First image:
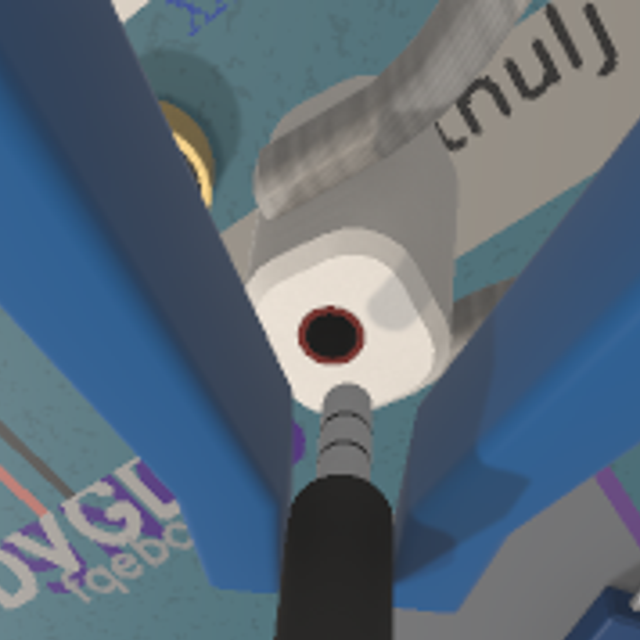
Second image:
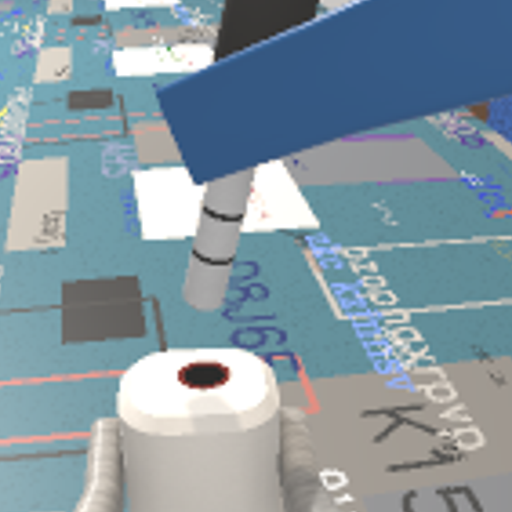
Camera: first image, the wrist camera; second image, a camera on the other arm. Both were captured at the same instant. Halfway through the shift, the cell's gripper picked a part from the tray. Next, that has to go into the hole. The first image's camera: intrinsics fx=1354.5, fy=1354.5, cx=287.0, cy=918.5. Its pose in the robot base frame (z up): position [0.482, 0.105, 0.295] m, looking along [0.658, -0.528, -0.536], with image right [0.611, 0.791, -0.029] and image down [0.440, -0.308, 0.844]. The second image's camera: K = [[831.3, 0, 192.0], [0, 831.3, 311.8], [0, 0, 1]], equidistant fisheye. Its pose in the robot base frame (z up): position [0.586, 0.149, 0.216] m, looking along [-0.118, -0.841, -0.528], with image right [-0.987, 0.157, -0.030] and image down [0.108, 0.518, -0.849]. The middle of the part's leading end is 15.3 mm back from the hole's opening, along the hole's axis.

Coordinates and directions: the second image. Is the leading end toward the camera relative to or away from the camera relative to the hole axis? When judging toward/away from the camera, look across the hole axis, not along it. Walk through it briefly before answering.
The second image: leading end at (201, 302), hole at (204, 375)
The first image: leading end at (347, 404), hole at (331, 336)
Let g be the gap along the axis, d the offset away from the second image's camera, and s the offset to the right in the second image
s ≈ 0.1 mm
In the second image it looks 11.1 mm out along the axis: 0.85 g + 0.52 d = 11.1
In the first image it looks 3.0 mm across the axis (right is positive): -0.83 d - 0.56 s = 3.0
Solving: g = 15.3 mm, d = -3.7 mm
=> toward
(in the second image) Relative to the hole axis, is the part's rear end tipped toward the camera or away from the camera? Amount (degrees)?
toward, 10°
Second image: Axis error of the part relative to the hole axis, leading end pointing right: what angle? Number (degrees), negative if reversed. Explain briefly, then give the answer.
Leading end at (201, 302)
30 mm back along its center line: (243, 124)
If it were straight, that would be at (193, 109)
The difference has a component of 48.4 px right
At about 7.31 px/mm, that's 48.4 / 7.31 = 6.6 mm
Its rear end leans asin(6.6 / 30) = 13° that way, so its leading end points left
=> -13
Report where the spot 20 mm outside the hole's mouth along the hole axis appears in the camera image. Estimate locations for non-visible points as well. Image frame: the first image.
(318, 441)
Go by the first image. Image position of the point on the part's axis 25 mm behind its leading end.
(341, 501)
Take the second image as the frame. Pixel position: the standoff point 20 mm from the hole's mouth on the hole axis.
(199, 264)
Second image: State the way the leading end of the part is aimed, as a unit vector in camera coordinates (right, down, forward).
[-0.18, 0.79, 0.59]
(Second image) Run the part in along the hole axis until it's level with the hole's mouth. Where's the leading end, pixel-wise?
(205, 387)
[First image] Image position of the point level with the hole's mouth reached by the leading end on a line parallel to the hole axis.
(355, 324)
